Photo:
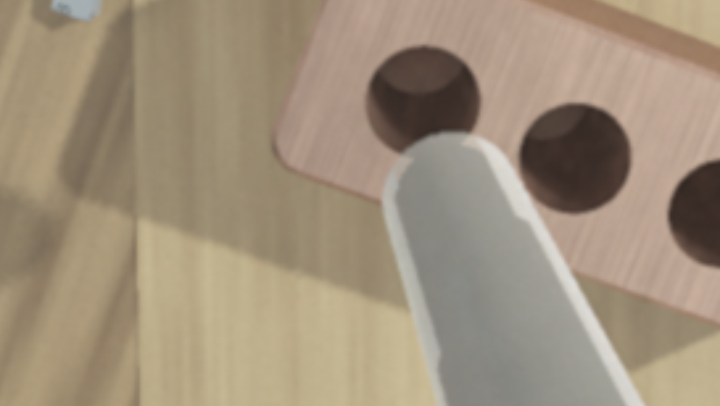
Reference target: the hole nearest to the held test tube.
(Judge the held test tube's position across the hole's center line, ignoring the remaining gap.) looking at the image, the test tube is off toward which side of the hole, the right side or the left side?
the right side
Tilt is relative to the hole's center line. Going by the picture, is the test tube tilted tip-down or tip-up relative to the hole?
tip-up
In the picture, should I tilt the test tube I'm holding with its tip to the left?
No
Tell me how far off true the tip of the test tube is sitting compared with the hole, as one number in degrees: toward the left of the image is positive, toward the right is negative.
6°
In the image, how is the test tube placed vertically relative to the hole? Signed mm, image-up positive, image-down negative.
-2.8 mm
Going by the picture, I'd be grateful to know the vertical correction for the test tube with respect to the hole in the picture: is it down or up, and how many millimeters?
Up, 2.8 mm
